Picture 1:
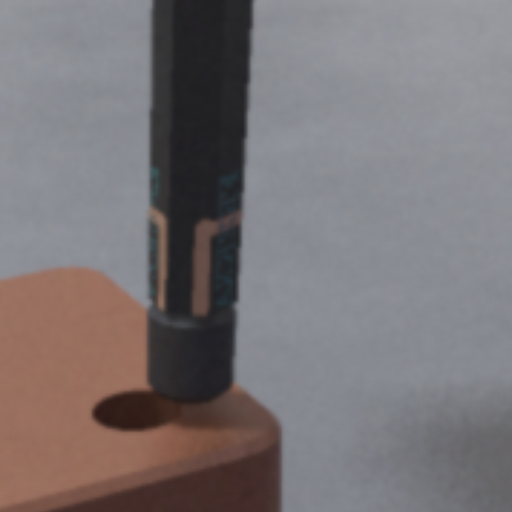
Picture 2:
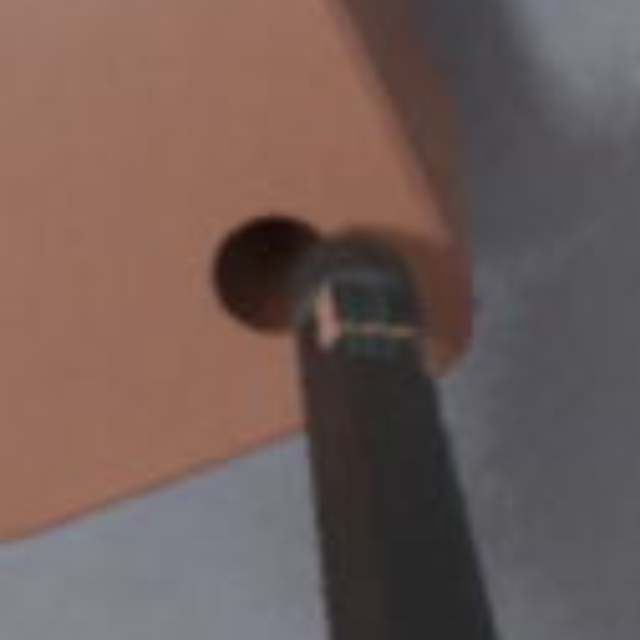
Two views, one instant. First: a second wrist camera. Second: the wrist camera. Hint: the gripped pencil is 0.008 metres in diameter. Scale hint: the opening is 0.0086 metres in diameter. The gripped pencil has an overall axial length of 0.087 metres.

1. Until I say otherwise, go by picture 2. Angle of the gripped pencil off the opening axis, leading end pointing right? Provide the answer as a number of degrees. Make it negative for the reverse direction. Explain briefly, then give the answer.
Leading end at (351, 288)
30 mm back along its center line: (385, 480)
If it were straight, that would be at (345, 493)
The difference has a component of 39.2 px right
At about 18.9 px/mm, that's 39.2 / 18.9 = 2.1 mm
Its back end leans asin(2.1 / 30) = 4° that way, so its leading end points left
Final answer: -4
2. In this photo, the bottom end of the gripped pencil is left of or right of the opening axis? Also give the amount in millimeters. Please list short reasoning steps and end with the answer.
Leading end at (351, 288), opening at (275, 275)
Gap along the axis ≈ 1.8 mm
Pushed straight in, it lands at (351, 278)
Its miss has a component of 75.6 px right
Scale that way ≈ 15.27 px/mm
Offset = 75.6 / 15.27 = 5.0 mm
Final answer: Right, 5.0 mm
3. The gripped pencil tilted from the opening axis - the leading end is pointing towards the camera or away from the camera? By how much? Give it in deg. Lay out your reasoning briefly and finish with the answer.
If it were straight, the gripped pencil would be seen about 21° from end-on
It's seen about 20° from end-on
Its back end leans 21 - 20 = 1° towards the camera, so its leading end points away from the camera
Final answer: Away, 1°
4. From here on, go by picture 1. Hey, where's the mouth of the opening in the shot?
(137, 410)
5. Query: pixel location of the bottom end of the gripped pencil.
(189, 390)
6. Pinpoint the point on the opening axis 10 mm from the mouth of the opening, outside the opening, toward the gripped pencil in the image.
(130, 309)
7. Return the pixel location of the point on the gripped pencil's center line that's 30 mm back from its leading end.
(201, 45)
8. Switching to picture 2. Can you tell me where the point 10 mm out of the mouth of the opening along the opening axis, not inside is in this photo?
(269, 333)
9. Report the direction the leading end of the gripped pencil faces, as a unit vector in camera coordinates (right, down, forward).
[0.02, -0.33, 0.94]
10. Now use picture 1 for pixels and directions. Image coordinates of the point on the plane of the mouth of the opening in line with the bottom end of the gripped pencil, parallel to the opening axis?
(190, 407)
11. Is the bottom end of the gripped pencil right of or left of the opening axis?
Right
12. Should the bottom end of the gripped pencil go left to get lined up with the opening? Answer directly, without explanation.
Yes
